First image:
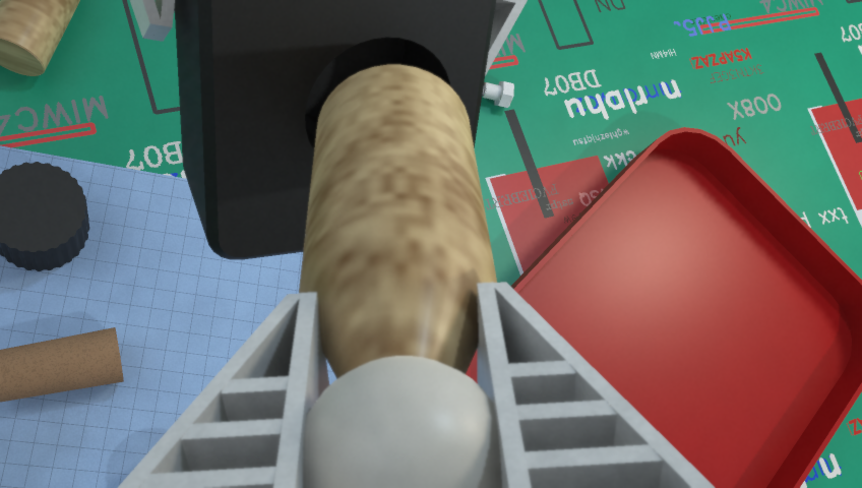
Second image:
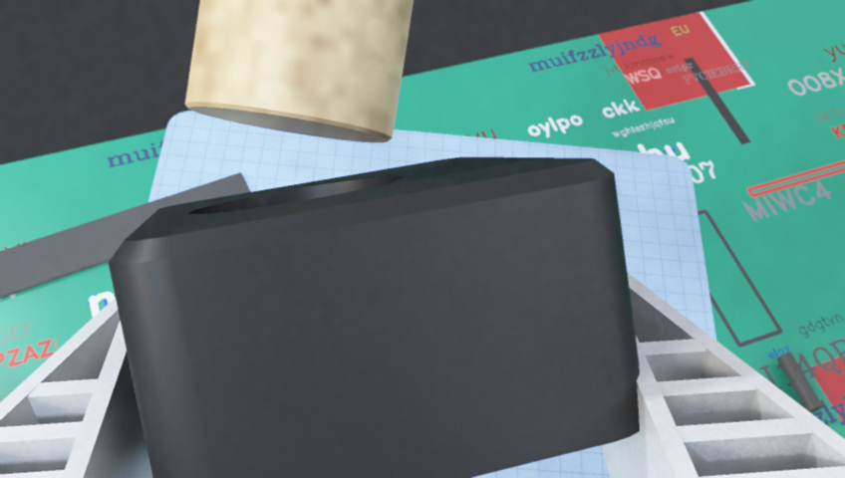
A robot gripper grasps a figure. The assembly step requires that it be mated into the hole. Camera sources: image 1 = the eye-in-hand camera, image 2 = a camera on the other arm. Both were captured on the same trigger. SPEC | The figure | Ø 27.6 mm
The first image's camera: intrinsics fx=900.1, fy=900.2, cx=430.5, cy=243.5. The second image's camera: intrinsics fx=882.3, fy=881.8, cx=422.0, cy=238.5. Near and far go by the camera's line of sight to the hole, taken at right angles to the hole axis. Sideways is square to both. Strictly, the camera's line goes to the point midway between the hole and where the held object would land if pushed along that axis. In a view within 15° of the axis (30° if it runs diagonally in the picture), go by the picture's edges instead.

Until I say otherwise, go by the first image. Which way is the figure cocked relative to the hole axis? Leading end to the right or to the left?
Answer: right
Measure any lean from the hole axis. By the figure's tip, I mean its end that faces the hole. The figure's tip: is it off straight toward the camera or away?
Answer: Away, by 9.9°.
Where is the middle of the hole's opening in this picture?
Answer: x=380, y=111
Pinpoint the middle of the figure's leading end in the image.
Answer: x=393, y=134
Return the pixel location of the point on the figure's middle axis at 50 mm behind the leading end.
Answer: x=399, y=313
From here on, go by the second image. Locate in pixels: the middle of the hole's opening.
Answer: x=297, y=194
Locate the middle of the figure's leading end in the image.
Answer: x=290, y=125
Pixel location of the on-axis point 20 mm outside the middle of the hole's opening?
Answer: x=271, y=45
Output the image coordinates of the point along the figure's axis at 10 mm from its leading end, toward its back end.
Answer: x=301, y=52
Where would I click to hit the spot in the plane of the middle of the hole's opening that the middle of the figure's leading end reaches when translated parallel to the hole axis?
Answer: x=302, y=193
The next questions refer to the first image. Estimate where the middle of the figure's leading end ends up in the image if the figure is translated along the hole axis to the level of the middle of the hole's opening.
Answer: x=377, y=111
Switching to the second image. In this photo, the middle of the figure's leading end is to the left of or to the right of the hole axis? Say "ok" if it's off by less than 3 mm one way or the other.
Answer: ok
